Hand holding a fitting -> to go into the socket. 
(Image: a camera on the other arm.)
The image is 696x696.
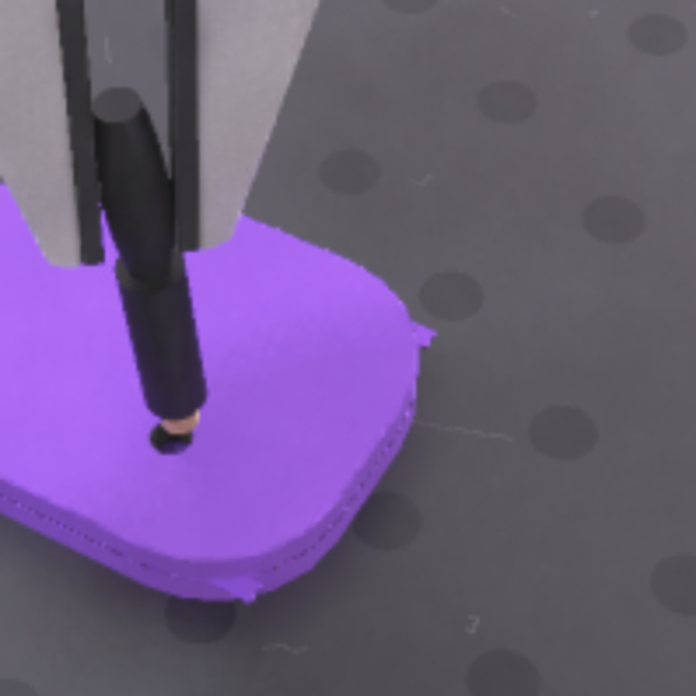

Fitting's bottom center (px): x=180, y=419
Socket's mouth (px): x=171, y=436
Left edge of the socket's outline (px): x=151, y=439
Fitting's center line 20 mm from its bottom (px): x=158, y=311
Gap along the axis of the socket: 4.7 mm
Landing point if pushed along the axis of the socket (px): x=183, y=442
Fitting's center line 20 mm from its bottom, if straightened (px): x=168, y=309
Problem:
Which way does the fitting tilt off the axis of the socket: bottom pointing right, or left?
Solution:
Right
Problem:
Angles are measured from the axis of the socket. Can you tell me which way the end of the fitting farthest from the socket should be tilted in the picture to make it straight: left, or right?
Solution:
Right
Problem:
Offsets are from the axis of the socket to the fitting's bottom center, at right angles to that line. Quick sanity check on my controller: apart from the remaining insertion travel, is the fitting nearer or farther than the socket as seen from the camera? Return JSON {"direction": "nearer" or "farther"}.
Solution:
{"direction": "nearer"}
